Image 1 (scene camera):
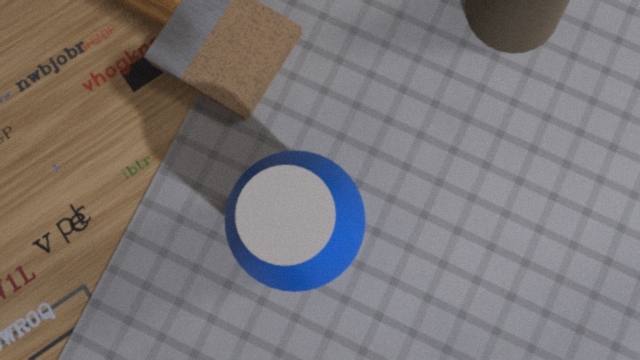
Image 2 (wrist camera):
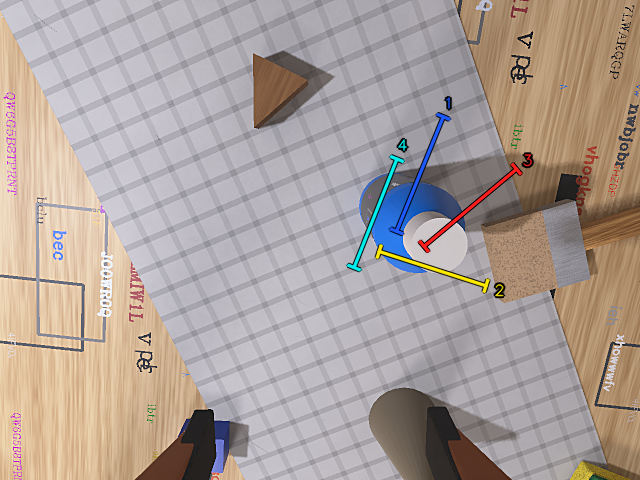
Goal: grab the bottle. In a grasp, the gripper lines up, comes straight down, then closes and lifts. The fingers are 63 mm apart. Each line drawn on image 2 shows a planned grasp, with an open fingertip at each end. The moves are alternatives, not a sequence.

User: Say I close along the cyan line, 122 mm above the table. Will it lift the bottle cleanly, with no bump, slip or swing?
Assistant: No.

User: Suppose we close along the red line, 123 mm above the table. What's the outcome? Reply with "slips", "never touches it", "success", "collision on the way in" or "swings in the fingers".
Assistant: collision on the way in

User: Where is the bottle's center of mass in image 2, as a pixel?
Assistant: (406, 218)
